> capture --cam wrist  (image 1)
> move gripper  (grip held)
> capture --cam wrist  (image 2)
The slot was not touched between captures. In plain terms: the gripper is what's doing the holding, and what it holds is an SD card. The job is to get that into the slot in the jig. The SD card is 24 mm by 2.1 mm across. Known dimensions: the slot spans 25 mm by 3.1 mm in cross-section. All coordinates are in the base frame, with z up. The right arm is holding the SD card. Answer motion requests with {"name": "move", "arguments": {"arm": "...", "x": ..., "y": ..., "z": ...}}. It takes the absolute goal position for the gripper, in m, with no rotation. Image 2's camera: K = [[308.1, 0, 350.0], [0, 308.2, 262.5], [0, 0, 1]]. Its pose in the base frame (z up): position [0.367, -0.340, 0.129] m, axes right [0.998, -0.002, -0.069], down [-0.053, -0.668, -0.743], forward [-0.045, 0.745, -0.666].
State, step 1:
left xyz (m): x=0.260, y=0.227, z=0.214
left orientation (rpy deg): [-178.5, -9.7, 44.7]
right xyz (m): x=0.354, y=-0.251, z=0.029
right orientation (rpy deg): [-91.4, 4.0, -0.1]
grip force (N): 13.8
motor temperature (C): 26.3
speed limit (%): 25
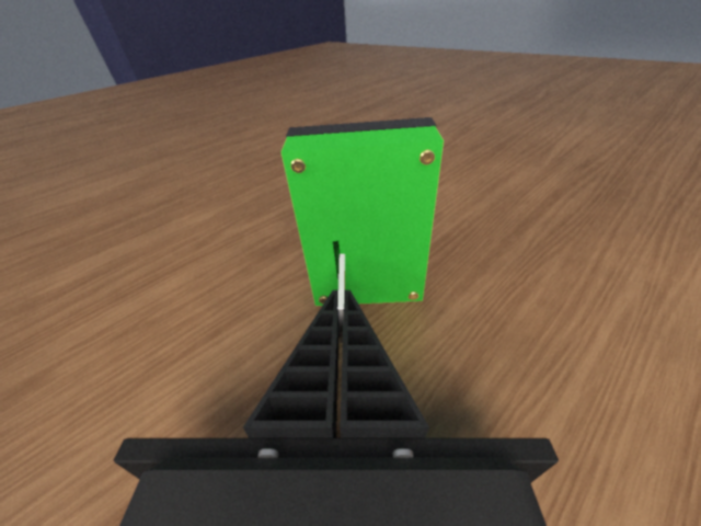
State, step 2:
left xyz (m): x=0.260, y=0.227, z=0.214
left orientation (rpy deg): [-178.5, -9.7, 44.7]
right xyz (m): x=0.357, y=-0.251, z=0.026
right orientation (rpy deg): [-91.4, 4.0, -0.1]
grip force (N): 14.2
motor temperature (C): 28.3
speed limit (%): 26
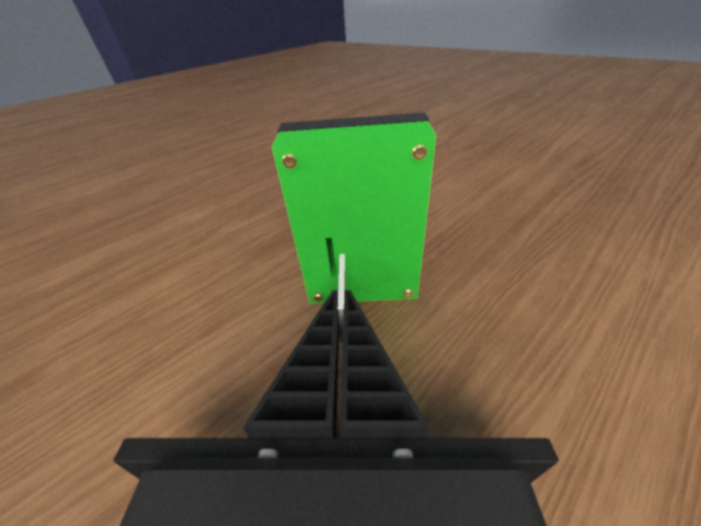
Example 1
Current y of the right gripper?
-0.251 m

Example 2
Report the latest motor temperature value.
28.3 C

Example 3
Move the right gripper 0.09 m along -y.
{"name": "move", "arguments": {"arm": "right", "x": 0.357, "y": -0.341, "z": 0.026}}
